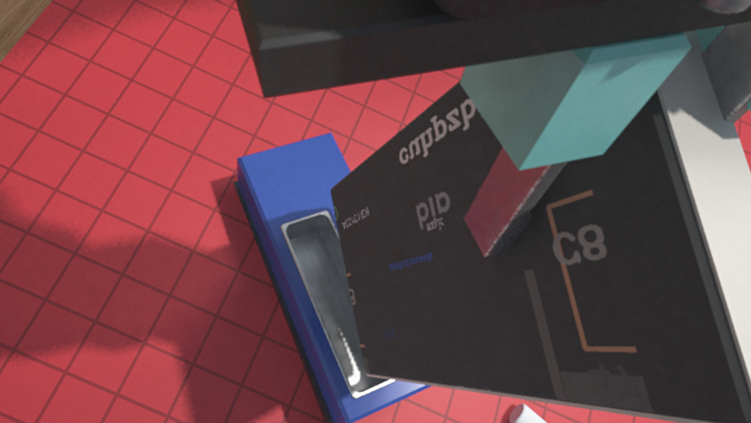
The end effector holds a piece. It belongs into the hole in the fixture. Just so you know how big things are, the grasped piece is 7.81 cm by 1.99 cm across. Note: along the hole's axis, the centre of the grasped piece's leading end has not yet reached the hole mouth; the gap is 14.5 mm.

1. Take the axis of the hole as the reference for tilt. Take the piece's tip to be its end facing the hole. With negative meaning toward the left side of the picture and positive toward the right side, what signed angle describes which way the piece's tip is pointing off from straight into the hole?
-13.1°
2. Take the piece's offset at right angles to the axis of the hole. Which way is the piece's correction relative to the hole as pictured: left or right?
Left
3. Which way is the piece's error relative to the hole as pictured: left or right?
Right
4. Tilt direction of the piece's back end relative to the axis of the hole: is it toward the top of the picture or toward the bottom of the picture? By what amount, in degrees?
8.5 degrees down
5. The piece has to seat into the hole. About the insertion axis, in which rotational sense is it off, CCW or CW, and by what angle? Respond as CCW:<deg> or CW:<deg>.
CW:9.4
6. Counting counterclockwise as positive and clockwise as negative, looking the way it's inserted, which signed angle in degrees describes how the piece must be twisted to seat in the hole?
9.4°
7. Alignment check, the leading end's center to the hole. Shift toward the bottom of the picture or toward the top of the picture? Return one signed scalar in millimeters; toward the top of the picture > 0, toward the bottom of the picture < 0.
-5.4
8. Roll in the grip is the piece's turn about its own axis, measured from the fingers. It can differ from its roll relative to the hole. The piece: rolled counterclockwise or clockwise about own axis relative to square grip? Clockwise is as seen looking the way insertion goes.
clockwise
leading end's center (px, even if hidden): (366, 276)
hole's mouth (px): (339, 297)
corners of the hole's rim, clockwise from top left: (283, 226), (326, 212), (401, 374), (355, 395)
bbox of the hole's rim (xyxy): [283, 212, 401, 395]
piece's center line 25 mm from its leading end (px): (400, 265)
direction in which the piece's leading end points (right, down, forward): [-0.34, 0.18, 0.92]
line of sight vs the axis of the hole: 19.5 degrees
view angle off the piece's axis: 30.2 degrees
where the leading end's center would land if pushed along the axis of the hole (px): (358, 286)
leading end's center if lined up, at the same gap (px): (347, 287)
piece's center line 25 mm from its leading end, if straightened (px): (385, 254)
